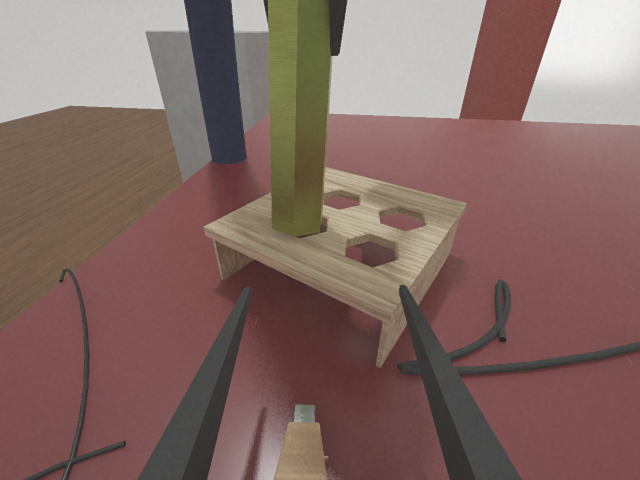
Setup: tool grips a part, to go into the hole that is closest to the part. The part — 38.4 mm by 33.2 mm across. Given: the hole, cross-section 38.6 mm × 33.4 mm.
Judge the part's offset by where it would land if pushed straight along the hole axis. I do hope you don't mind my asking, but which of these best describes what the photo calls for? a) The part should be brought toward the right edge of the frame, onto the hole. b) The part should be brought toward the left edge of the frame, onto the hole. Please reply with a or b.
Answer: a
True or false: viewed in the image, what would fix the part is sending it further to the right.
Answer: True
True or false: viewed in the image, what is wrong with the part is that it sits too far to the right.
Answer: False
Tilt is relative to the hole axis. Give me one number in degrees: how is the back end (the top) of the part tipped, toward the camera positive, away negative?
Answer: -5°
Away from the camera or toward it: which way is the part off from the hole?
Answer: toward
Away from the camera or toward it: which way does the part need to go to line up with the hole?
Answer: away
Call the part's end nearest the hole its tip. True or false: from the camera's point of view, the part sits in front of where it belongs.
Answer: True
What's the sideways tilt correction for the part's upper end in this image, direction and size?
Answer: Left, 3°
